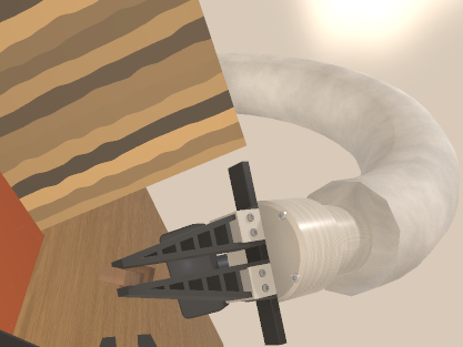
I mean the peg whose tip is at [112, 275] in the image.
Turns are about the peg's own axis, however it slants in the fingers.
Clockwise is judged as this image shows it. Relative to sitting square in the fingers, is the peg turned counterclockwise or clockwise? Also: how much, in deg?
clockwise, 24°
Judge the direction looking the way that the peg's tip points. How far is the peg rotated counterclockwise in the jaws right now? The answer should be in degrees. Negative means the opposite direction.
24
